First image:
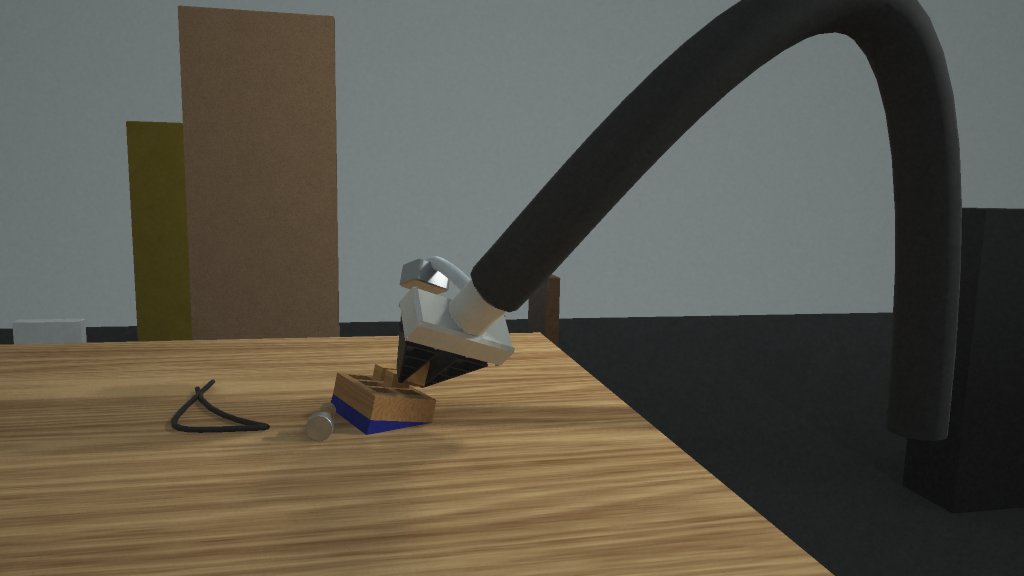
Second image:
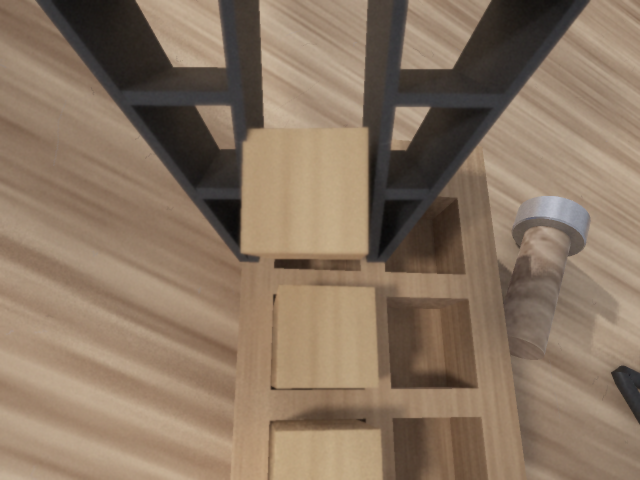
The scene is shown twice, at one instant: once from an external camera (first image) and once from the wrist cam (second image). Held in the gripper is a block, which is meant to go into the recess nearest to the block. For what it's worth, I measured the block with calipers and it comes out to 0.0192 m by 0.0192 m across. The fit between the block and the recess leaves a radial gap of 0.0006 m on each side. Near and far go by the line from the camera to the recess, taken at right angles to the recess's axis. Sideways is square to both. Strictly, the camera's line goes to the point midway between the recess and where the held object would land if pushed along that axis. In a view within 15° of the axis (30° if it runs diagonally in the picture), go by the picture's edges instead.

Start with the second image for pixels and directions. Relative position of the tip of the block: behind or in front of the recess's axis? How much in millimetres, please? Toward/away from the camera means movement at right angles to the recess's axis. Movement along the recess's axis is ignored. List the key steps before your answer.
The second image: tip at (316, 215), recess at (318, 228)
The first image: tip at (410, 383), recess at (407, 392)
Let g be the gap along the axis, d the offset away from the second image's camera, and s the offset to the right in the second image
s ≈ -1.4 mm
In the second image it looks 2.4 mm out along the axis: 0.36 g + 0.93 d + 0.02 s = 2.4
In the first image it looks 8.2 mm out along the axis: 0.98 g - 0.19 d - 0.02 s = 8.2
Solving: g = 8.2 mm, d = -0.6 mm
So: 0.6 mm in front

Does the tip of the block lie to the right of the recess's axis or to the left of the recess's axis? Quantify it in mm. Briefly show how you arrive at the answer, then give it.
Tip at (316, 215), recess at (318, 228)
Gap along the axis ≈ 8.2 mm
Pushed straight in, it lands at (312, 228)
Its miss has a component of 5.7 px to the left
Scale that way ≈ 4.17 px/mm
Offset = 5.7 / 4.17 = 1.4 mm
So: 1.4 mm left

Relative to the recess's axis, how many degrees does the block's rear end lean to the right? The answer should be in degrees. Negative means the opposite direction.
-6

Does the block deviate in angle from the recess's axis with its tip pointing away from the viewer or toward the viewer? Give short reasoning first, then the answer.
Tip at (316, 215)
30 mm back along its center line: (304, 190)
If it were straight, that would be at (343, 147)
The difference has a component of 50.0 px toward the viewer
At about 5.79 px/mm, that's 50.0 / 5.79 = 8.6 mm
Its rear end leans asin(8.6 / 30) = 17° that way, so its tip points away from the viewer
So: away
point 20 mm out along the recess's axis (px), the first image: (411, 371)
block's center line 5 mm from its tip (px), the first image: (412, 378)
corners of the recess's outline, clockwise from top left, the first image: (393, 388), (412, 390), (422, 395), (402, 394)
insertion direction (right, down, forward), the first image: [-0.19, 0.98, 0.02]
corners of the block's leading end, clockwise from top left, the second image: (274, 173), (360, 173), (360, 259), (273, 258)
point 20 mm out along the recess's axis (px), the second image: (332, 194)
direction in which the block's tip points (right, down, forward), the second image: [0.05, 0.07, 1.00]
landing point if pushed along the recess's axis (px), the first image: (409, 392)
